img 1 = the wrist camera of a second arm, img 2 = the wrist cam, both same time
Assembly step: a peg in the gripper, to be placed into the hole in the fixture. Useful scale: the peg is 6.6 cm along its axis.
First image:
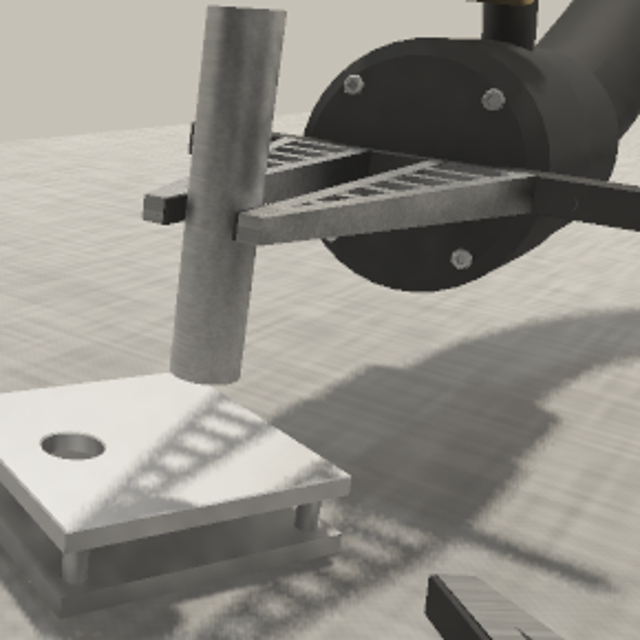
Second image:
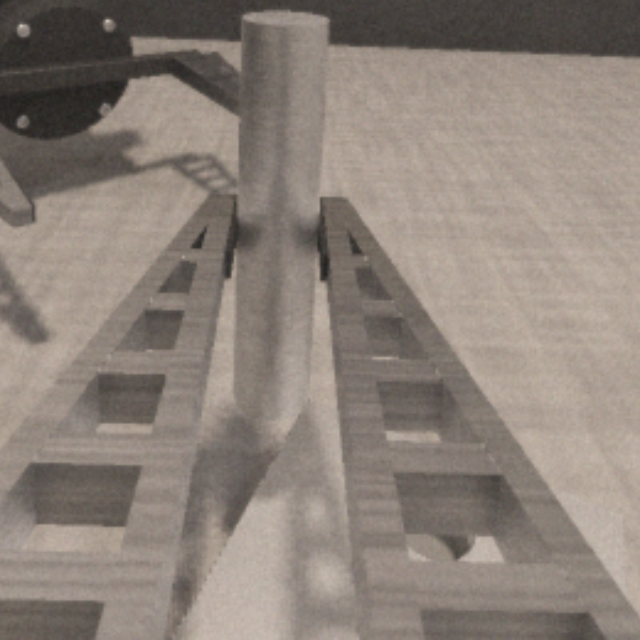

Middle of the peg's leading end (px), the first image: (204, 372)
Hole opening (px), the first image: (72, 444)
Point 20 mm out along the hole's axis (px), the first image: (79, 358)
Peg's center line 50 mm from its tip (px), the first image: (235, 103)
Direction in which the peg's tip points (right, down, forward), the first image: [-0.06, 0.95, 0.32]
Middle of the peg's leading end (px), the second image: (271, 390)
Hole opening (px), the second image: (434, 522)
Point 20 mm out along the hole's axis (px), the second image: (444, 429)
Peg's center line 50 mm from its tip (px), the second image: (282, 117)
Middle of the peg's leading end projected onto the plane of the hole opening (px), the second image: (266, 513)
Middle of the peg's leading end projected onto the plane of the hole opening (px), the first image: (190, 495)

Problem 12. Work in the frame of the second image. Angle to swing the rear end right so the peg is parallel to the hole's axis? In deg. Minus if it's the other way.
0

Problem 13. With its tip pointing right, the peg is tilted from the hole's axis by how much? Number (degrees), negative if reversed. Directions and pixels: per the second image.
0

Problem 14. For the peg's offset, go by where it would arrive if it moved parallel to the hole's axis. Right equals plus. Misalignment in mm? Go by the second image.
-30.5 mm

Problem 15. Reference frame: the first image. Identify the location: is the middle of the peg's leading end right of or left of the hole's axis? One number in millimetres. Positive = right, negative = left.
+25.1
